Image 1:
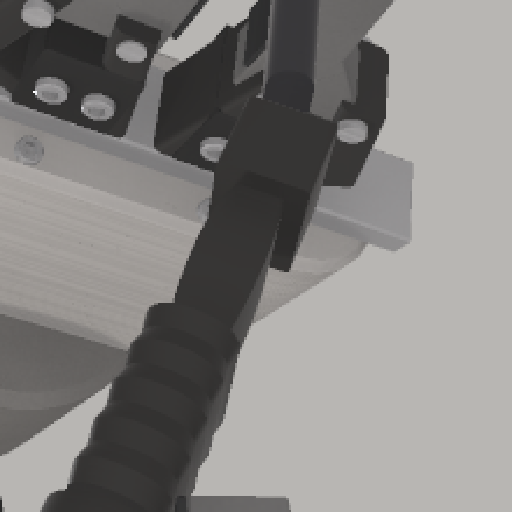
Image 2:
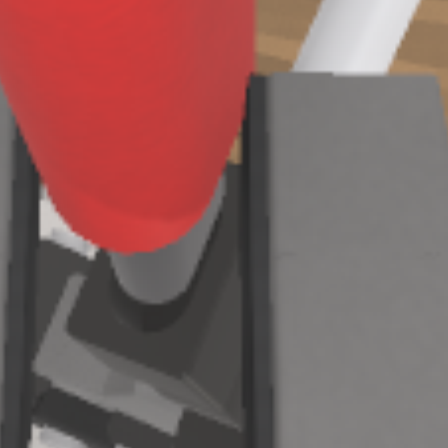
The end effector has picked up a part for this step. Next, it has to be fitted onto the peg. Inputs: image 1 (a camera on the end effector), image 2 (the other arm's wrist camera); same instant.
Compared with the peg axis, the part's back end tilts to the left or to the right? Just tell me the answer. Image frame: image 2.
Right

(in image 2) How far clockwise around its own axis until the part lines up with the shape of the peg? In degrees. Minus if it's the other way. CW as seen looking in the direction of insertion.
0

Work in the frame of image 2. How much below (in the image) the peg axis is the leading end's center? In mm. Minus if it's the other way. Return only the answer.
1

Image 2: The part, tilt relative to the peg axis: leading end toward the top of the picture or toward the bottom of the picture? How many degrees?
Up, 6°

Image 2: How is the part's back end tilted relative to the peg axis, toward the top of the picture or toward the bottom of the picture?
Down
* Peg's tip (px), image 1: (286, 103)
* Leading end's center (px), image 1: (284, 152)
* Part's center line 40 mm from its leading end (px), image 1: (150, 450)
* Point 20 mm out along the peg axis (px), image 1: (274, 242)
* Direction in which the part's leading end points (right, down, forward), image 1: [0.40, -0.76, 0.51]
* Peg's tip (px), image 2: (169, 225)
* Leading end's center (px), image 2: (164, 252)
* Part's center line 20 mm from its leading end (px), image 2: (231, 323)
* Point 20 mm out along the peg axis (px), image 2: (178, 275)
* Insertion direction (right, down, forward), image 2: [-0.03, -0.44, -0.90]
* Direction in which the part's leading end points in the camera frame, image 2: [-0.27, -0.52, -0.81]
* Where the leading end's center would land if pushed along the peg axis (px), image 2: (161, 234)
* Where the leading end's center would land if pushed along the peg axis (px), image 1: (288, 108)
